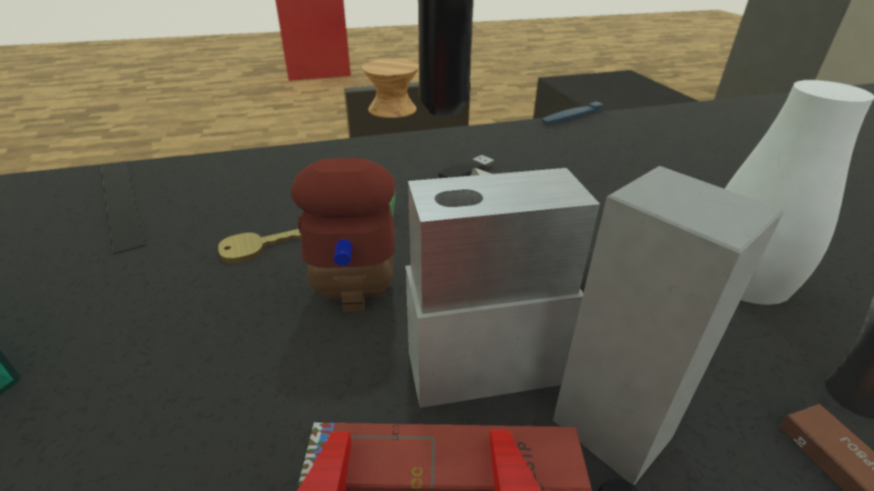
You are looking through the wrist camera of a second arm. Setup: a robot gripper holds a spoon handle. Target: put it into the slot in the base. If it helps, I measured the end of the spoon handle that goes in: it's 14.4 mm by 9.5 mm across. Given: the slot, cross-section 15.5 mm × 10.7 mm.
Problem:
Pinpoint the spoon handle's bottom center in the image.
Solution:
(443, 111)

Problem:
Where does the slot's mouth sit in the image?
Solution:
(458, 198)

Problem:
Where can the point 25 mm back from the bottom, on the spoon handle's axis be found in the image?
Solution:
(445, 17)

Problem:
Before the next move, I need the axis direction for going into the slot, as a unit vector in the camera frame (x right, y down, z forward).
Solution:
[-0.01, 0.82, 0.58]

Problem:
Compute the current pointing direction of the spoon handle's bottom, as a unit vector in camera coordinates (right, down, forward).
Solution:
[-0.01, 0.82, 0.58]

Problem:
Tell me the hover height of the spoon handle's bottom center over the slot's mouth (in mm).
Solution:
26.8 mm

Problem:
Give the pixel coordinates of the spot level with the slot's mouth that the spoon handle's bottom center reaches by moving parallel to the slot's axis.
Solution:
(442, 193)

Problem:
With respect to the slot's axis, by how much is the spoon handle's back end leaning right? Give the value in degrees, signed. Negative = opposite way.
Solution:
0

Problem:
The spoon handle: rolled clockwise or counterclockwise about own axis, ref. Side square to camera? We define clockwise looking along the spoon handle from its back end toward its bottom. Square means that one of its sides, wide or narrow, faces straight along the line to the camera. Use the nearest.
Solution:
counterclockwise

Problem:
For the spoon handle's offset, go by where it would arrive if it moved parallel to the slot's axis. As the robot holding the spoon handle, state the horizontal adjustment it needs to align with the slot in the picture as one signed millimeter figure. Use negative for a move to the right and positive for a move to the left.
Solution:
-5.2 mm

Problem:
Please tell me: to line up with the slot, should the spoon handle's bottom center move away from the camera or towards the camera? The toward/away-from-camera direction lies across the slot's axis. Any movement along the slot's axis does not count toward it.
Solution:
towards

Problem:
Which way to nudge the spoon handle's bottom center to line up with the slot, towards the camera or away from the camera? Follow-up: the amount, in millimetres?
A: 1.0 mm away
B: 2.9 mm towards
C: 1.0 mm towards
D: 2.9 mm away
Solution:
B
